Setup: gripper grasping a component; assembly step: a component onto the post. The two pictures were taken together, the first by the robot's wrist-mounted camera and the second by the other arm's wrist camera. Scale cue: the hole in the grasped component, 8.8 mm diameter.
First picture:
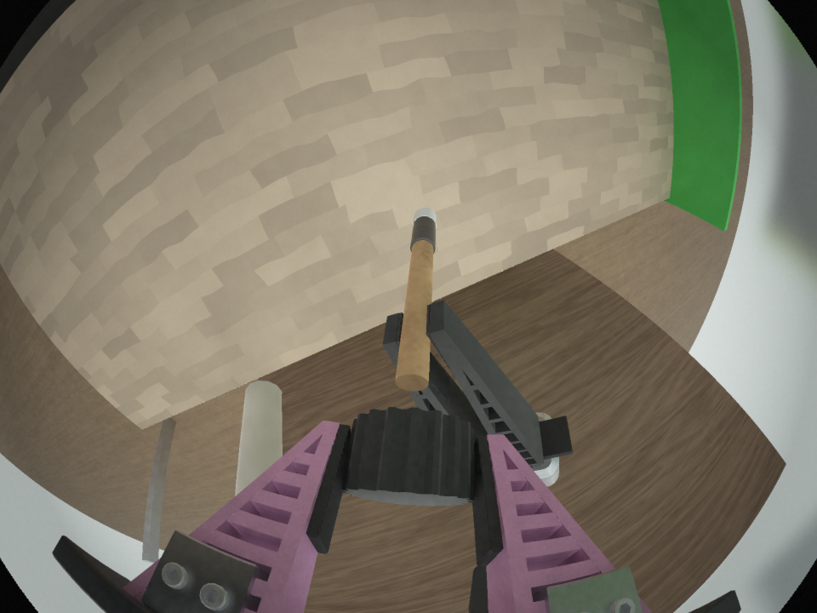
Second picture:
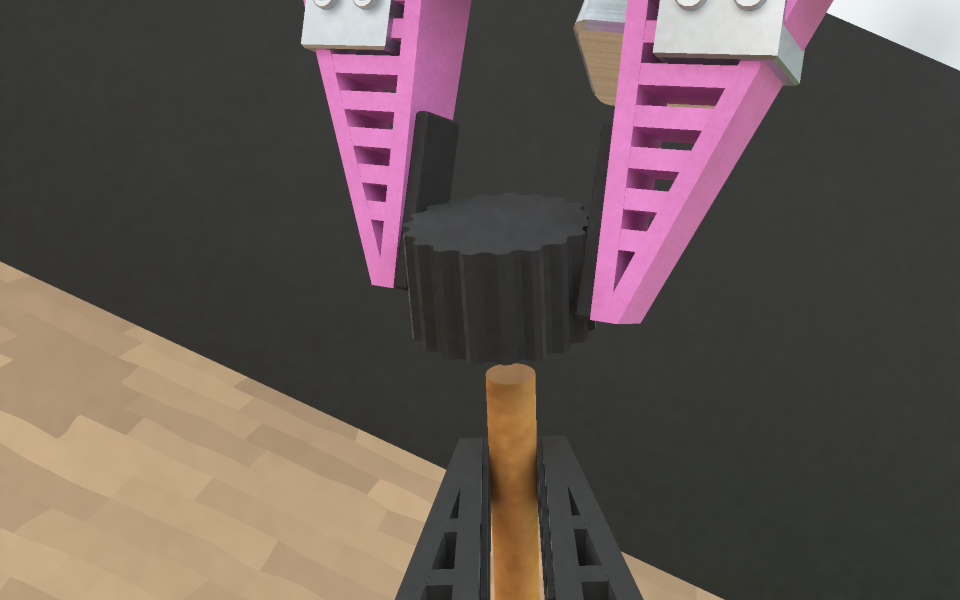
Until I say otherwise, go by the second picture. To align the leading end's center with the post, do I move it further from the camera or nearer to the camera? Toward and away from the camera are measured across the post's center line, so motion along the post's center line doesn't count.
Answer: further
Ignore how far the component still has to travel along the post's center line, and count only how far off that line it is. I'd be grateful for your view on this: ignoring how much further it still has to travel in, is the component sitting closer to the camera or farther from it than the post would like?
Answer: closer
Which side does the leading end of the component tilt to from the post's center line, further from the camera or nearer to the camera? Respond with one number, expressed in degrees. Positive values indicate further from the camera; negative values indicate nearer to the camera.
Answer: +2
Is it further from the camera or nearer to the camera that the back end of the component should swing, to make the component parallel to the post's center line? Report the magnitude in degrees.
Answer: 2° further
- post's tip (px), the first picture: (411, 383)
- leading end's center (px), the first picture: (413, 430)
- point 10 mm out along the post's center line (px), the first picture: (408, 419)
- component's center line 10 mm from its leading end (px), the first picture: (409, 469)
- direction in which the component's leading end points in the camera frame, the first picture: [0.08, -0.74, 0.66]
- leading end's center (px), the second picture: (503, 323)
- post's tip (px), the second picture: (510, 373)
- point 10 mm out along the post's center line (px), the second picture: (508, 319)
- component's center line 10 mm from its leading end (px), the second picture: (500, 265)
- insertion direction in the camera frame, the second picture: [0.04, 0.93, 0.36]
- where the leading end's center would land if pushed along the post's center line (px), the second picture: (505, 385)
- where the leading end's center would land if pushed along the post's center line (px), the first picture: (416, 392)
